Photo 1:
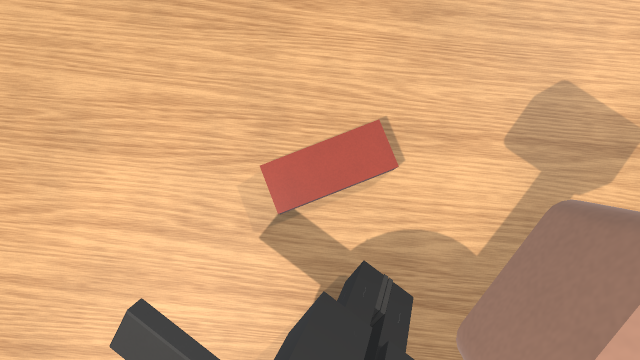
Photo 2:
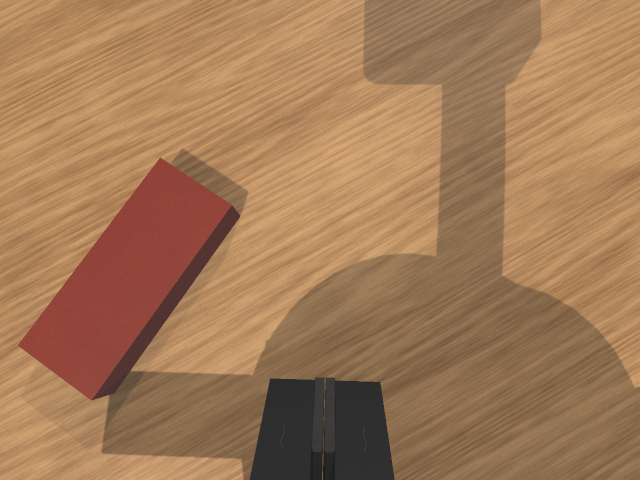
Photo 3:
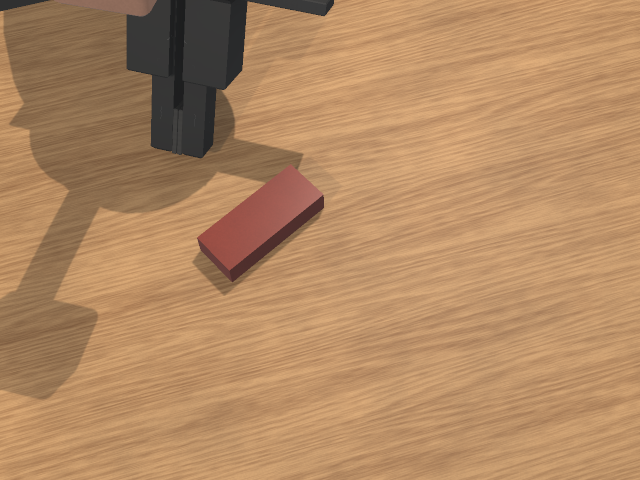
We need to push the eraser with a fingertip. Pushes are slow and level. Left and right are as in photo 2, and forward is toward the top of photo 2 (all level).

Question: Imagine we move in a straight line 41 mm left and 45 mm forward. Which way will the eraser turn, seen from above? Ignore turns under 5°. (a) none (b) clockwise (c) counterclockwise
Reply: c
